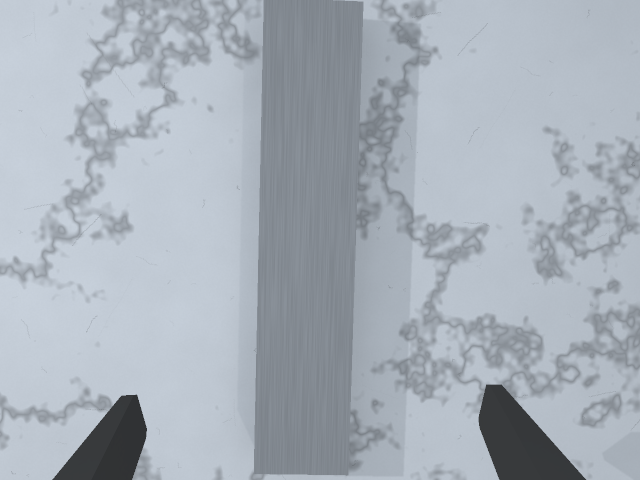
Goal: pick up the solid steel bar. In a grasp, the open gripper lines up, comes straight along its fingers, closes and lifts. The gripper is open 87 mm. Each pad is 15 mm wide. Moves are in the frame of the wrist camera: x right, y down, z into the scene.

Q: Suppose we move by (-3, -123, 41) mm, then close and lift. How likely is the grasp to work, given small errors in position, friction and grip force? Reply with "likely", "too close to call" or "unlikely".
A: unlikely

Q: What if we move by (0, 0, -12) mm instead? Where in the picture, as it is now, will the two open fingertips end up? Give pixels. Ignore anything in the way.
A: (121, 432) and (500, 420)

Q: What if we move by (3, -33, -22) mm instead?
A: (109, 294) and (534, 283)

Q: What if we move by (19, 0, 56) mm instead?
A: (252, 354) and (477, 348)

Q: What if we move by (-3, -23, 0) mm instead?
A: (131, 321) and (471, 313)
